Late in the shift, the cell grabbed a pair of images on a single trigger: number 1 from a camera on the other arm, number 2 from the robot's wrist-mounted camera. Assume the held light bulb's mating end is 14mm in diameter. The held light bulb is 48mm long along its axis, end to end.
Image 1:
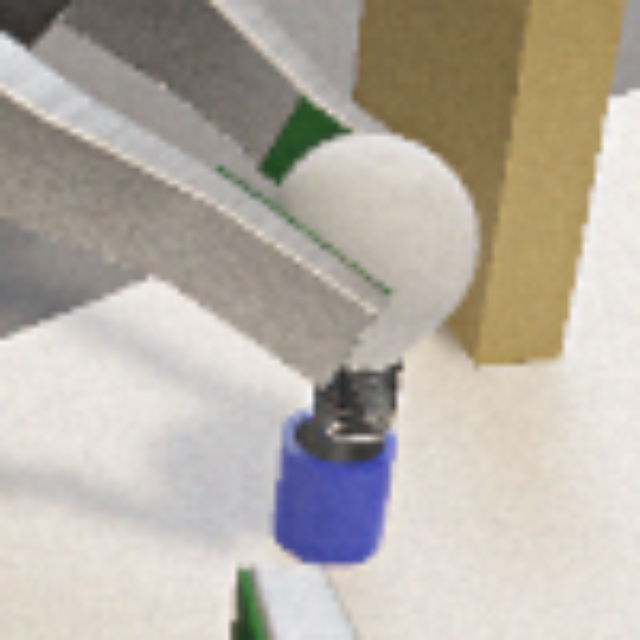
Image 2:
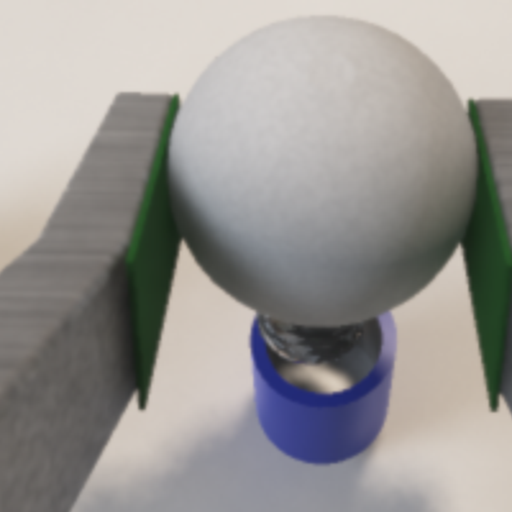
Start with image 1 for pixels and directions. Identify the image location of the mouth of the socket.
(339, 437)
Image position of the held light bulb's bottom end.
(352, 417)
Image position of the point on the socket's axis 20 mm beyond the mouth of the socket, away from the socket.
(352, 329)
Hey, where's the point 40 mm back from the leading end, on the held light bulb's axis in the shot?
(376, 193)
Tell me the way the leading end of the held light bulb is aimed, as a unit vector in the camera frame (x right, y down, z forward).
[0.01, 0.75, 0.66]
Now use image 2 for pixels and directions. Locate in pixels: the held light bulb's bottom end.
(311, 315)
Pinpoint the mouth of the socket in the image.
(323, 337)
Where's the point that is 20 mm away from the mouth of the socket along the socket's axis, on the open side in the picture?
(325, 257)
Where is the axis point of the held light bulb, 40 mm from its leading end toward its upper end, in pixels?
(326, 124)
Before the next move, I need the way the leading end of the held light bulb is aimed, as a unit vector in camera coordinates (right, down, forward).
[-0.08, 0.62, 0.78]
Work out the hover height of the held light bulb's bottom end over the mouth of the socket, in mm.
3.3 mm
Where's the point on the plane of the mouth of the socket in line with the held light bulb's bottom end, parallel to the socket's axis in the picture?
(311, 327)
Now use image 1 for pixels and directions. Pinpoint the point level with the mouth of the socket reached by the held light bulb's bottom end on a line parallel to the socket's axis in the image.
(350, 434)
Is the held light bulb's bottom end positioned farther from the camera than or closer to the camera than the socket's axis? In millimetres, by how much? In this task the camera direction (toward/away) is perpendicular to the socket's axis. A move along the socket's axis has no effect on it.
Farther, 1.1 mm
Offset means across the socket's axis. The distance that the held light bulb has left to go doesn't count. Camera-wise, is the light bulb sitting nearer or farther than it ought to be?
farther
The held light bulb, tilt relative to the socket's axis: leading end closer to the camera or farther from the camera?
Farther
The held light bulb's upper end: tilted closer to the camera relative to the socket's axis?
Yes
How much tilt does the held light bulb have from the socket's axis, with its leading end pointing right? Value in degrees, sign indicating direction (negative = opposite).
1
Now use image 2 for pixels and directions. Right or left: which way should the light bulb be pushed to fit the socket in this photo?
It should be pushed to the right.
